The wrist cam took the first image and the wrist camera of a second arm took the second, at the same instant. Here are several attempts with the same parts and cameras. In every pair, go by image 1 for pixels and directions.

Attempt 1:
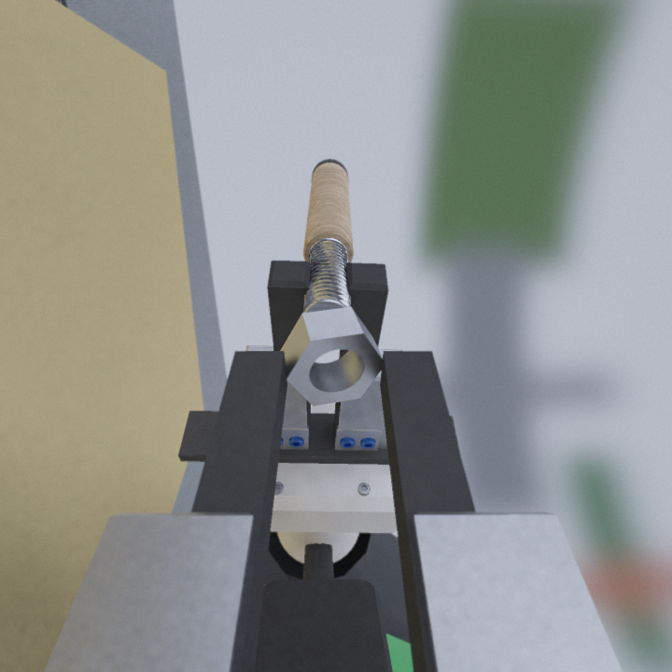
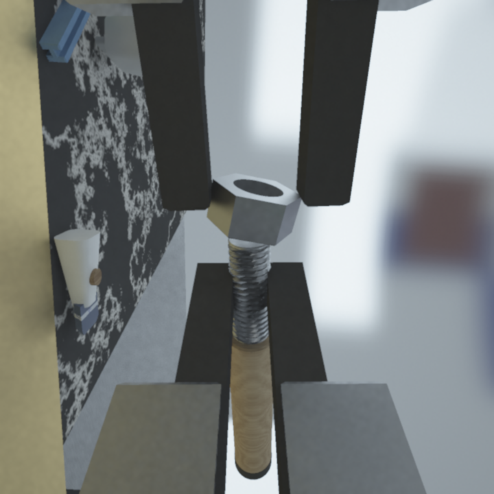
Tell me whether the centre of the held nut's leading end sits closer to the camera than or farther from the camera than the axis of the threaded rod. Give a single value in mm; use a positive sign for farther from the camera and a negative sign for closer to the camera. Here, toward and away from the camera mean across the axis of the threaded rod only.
3.0
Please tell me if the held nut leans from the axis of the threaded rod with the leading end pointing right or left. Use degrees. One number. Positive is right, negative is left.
-13
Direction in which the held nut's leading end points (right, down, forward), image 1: [-0.23, -0.60, 0.77]
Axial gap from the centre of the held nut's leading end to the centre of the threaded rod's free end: 5.0 mm

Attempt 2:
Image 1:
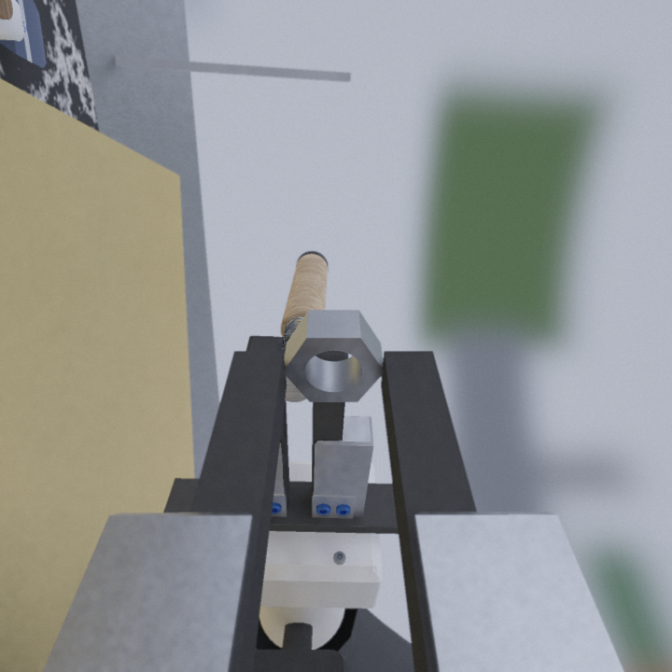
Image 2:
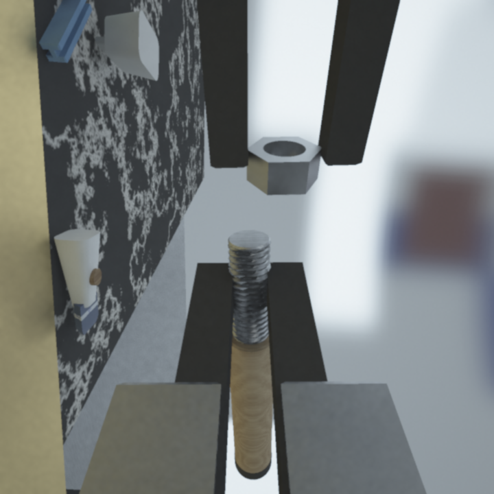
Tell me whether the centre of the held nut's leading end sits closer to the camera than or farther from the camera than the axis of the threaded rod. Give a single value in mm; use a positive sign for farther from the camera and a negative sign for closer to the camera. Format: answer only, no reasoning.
-20.7
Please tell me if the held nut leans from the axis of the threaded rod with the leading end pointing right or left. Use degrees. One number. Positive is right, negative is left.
-2
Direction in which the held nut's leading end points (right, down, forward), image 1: [0.00, -0.63, 0.78]
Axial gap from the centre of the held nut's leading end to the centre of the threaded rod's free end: 10.2 mm

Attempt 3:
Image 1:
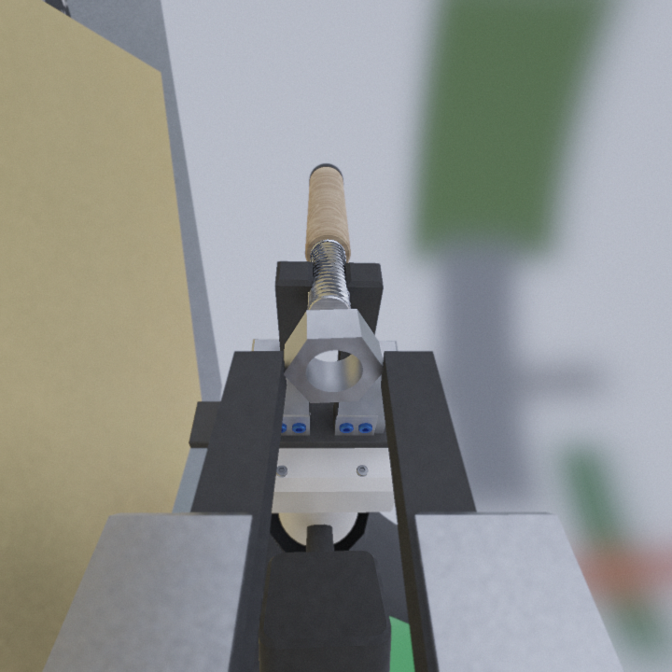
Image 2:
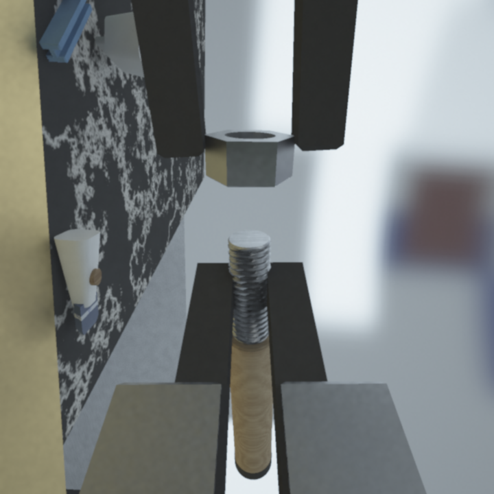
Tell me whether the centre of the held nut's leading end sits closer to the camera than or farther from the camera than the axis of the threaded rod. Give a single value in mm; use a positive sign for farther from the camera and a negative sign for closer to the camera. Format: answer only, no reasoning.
-3.5
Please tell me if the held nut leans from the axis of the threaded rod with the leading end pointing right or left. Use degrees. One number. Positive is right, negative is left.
-2
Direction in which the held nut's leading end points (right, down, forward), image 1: [-0.06, -0.63, 0.78]
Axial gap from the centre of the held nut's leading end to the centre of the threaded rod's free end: 15.9 mm

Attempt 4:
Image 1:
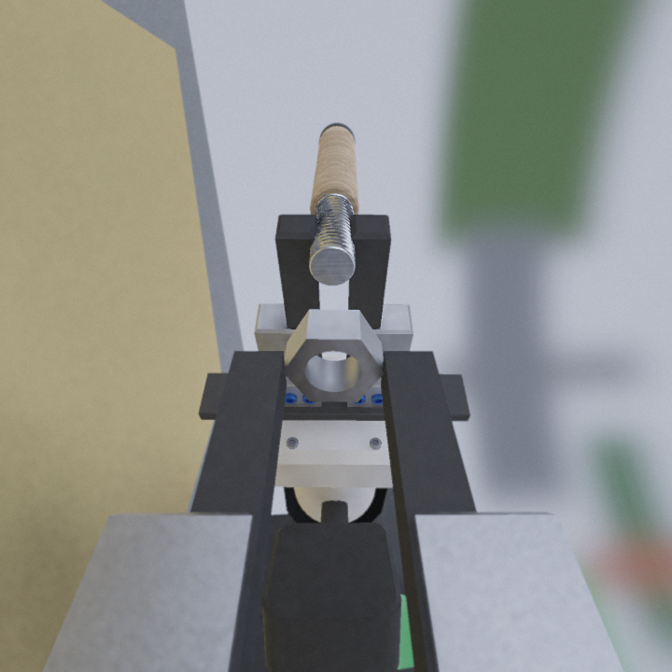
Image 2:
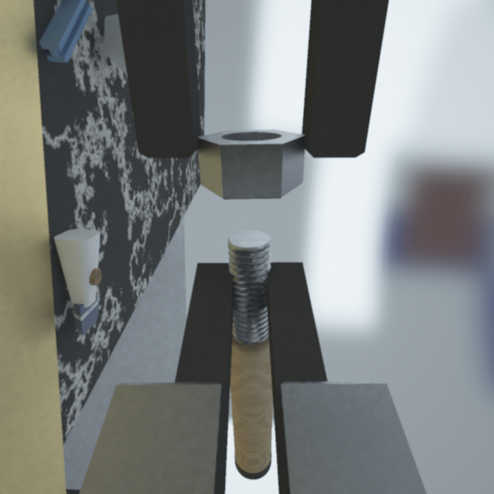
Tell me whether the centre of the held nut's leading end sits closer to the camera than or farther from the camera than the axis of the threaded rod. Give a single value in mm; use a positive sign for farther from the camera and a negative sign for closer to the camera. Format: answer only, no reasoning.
9.5
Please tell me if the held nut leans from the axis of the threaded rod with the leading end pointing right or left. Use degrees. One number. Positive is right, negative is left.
0
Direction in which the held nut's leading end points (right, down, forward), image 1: [0.01, -0.65, 0.76]
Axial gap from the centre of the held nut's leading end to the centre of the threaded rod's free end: 17.5 mm
